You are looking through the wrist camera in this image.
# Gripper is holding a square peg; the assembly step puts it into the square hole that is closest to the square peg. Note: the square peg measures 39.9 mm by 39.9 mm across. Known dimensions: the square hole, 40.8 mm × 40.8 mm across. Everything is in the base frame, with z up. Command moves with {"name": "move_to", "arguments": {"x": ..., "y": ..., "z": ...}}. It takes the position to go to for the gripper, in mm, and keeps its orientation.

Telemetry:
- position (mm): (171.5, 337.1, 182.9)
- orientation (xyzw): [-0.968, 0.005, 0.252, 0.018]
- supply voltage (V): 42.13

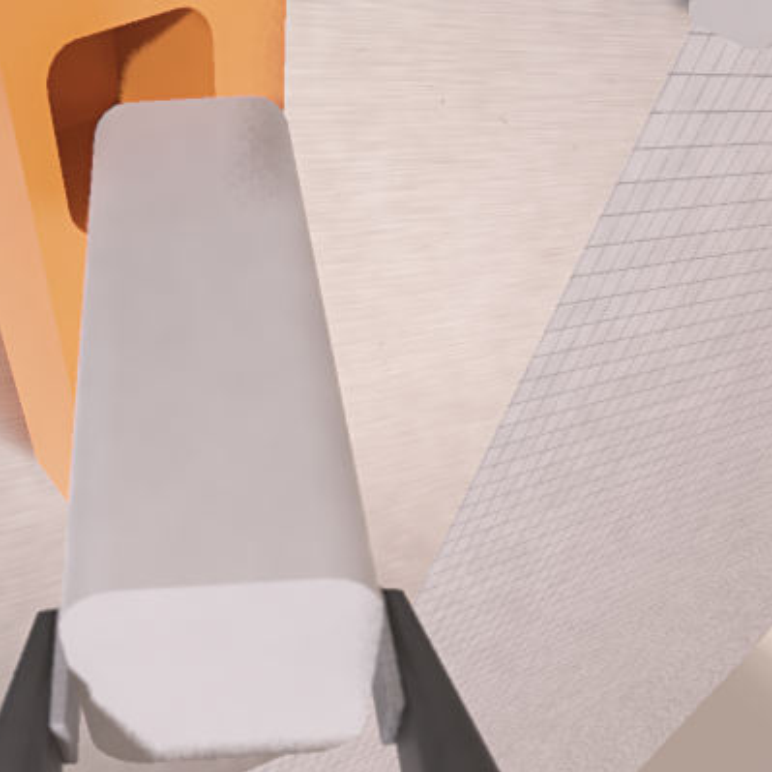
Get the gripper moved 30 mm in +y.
{"name": "move_to", "arguments": {"x": 171.5, "y": 367.1, "z": 182.9}}
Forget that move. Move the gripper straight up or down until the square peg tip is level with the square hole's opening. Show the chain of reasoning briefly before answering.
Now at (171.5, 337.1, 182.9)
Move by (0.0, 0.0, -26.5)
x: 171.5 + 0.0 = 171.5
y: 337.1 + 0.0 = 337.1
z: 182.9 - 26.5 = 156.4
Answer: {"name": "move_to", "arguments": {"x": 171.5, "y": 337.1, "z": 156.4}}
